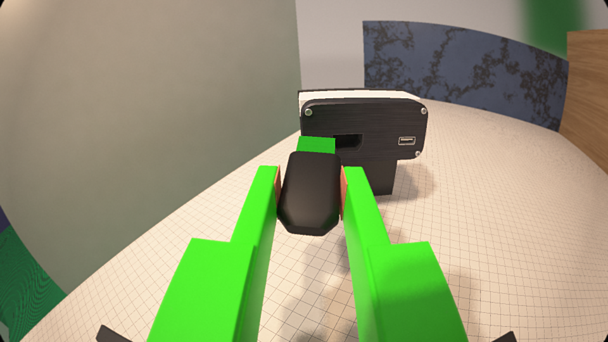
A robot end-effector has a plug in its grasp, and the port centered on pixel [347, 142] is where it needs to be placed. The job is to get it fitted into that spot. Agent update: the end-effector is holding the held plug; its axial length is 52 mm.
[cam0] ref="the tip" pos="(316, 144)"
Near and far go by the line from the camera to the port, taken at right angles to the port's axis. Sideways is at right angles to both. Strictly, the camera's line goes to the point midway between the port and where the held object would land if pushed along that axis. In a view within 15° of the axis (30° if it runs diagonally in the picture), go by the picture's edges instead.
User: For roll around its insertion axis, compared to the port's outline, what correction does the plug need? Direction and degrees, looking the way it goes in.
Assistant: Counterclockwise 4°
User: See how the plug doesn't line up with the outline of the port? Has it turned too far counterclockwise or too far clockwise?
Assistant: clockwise
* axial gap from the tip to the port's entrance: 22 mm
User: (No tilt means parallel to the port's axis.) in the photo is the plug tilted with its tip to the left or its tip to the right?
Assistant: right
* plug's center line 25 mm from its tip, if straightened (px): (320, 165)
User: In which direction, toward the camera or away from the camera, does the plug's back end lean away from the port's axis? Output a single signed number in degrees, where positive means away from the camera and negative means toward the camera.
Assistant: 16
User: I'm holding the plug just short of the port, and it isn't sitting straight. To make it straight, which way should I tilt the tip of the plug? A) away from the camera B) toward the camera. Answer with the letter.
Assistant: A
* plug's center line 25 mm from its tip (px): (312, 179)
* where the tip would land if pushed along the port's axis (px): (315, 132)
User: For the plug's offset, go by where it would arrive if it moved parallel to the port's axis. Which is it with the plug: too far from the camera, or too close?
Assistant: Too close to the camera, 15 mm.
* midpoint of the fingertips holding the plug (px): (310, 183)
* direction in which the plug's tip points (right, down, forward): [0.12, -0.75, 0.65]
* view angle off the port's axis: 24°
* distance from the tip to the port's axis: 23 mm
